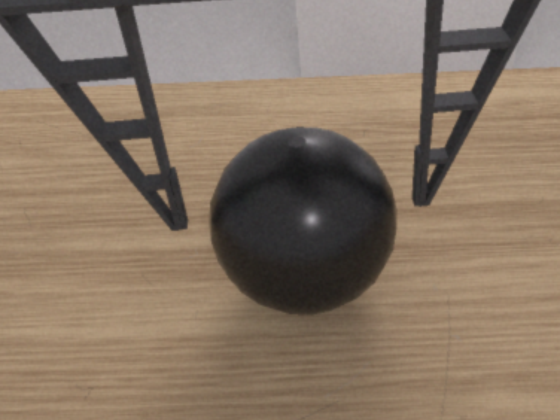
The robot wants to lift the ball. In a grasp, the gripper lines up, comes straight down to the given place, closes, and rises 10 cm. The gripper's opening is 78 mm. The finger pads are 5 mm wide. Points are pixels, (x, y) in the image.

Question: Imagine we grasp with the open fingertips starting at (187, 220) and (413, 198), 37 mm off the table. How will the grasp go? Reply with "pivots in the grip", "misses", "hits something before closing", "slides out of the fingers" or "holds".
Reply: holds
